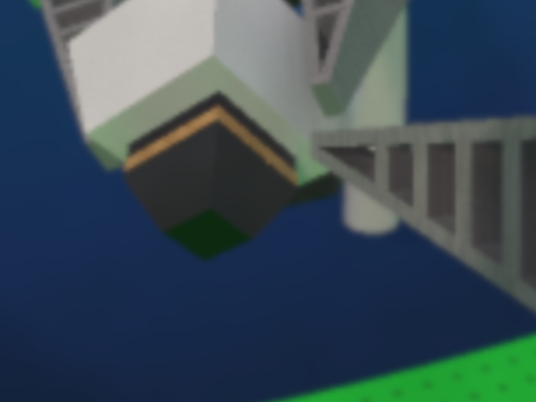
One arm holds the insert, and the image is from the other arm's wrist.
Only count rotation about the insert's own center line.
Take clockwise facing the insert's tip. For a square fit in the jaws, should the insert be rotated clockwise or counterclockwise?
clockwise
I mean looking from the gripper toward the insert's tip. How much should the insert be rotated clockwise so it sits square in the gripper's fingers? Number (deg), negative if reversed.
-18
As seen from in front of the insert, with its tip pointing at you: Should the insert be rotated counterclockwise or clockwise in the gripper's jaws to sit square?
clockwise
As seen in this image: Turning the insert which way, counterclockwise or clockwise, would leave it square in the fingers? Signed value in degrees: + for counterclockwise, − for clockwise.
-18
